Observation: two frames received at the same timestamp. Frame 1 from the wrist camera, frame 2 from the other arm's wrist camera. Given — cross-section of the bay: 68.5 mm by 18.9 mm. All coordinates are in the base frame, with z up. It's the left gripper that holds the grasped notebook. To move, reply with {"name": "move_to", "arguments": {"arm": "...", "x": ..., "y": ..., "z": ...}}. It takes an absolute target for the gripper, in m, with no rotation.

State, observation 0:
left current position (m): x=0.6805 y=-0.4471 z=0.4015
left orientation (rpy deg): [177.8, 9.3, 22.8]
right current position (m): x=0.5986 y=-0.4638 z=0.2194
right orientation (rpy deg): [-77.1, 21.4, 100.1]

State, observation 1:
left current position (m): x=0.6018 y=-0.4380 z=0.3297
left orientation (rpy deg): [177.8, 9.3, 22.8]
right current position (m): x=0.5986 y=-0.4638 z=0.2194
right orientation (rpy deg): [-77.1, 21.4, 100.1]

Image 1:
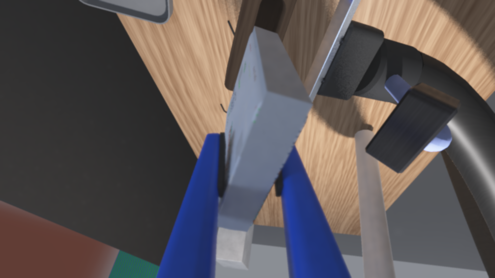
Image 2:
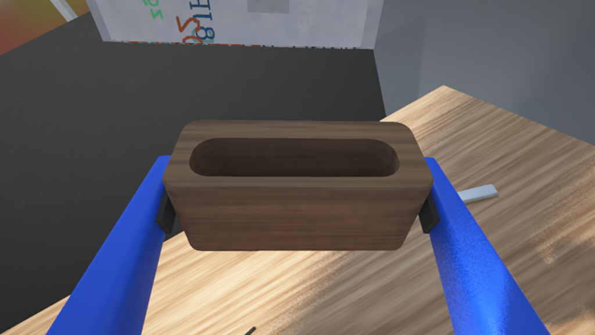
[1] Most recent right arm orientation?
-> [-77.1, 21.4, 100.1]
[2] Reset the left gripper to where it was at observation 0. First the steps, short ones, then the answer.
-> Now at x=0.6018 y=-0.4380 z=0.3297
Move by x=0.0787 y=-0.0091 z=0.0718
x: 0.6018 + 0.0787 = 0.6805
y: -0.4380 - 0.0091 = -0.4471
z: 0.3297 + 0.0718 = 0.4015
Answer: {"name": "move_to", "arguments": {"arm": "left", "x": 0.6805, "y": -0.4471, "z": 0.4015}}
